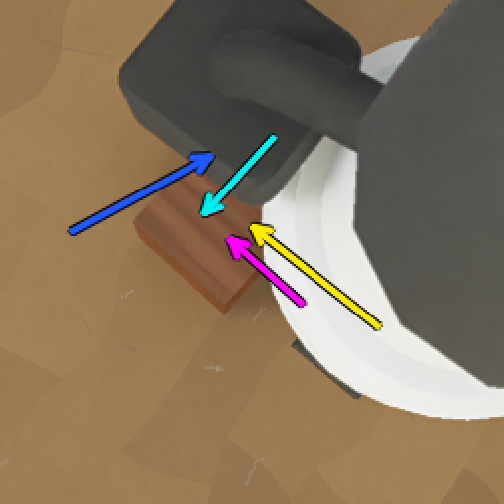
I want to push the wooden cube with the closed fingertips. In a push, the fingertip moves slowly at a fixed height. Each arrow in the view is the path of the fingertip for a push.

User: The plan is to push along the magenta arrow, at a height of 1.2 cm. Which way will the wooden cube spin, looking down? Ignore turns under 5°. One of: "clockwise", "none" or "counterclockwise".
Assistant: none
